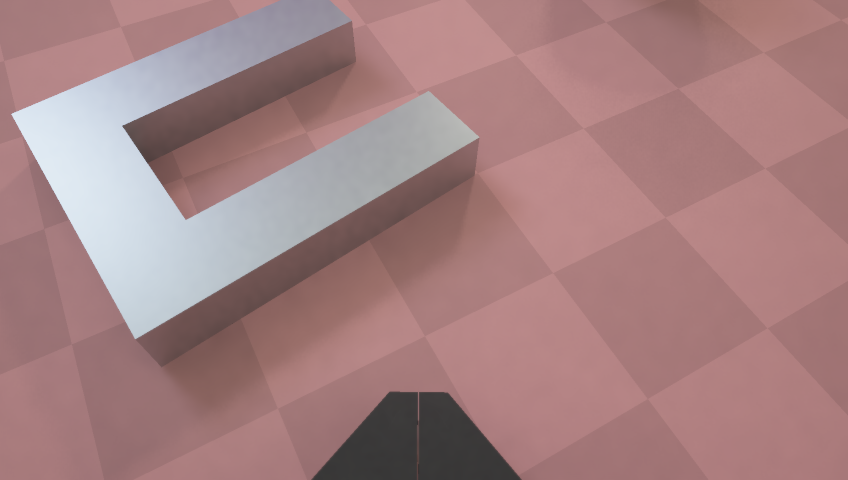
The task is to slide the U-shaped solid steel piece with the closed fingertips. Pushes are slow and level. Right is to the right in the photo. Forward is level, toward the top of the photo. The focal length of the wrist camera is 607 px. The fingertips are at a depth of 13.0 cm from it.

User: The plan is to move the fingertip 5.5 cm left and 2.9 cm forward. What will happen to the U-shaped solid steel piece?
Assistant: It slides, and turns clockwise by about 10° (seen from above).

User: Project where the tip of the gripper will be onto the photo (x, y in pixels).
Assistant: (192, 281)

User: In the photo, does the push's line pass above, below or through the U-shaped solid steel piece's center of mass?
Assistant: Below it

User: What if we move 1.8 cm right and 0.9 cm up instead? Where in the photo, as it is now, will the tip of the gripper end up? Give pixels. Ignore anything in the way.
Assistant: (507, 386)

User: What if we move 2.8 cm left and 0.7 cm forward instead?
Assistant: (291, 371)
